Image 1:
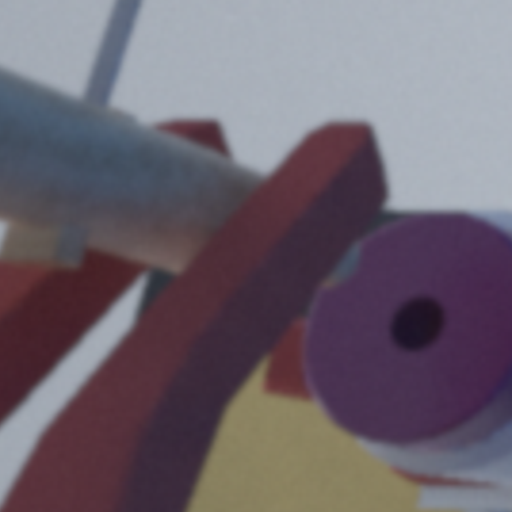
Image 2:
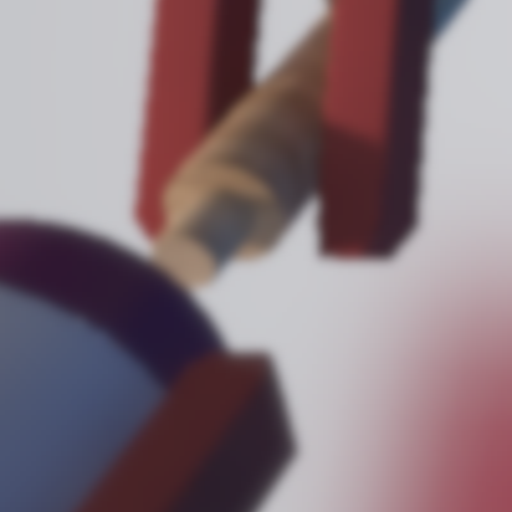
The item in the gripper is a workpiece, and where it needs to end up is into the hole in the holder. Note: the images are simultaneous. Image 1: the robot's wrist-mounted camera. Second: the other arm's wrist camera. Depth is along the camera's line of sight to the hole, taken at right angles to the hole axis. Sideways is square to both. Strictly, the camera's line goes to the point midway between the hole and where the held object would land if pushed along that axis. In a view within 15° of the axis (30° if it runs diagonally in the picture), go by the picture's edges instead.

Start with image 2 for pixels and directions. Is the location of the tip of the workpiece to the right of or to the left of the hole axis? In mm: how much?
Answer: right, 1.2 mm

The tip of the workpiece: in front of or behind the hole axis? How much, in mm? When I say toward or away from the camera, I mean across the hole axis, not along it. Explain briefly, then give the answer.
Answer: Image 2: leading end at (182, 263), hole at (69, 353)
Image 1: leading end at (332, 259), hole at (417, 323)
Let g be the gap along the axis, d the offset away from image 2's camera, and s the offset to the right in image 2
s ≈ 1.2 mm
In image 2 it looks 6.5 mm out along the axis: 0.73 g - 0.68 d + 0.01 s = 6.5
In image 1 it looks 6.2 mm out along the axis: 0.48 g + 0.75 d - 0.46 s = 6.2
Solving: g = 10.8 mm, d = 2.1 mm
Answer: behind, 2.1 mm
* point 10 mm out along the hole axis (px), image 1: (339, 299)
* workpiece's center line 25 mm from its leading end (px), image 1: (49, 162)
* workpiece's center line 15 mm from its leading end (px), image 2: (306, 117)
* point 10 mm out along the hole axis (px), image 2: (174, 234)
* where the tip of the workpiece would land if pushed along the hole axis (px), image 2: (71, 393)
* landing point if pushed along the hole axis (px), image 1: (417, 288)

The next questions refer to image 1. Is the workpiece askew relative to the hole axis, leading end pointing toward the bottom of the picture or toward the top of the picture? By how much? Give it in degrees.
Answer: 0°
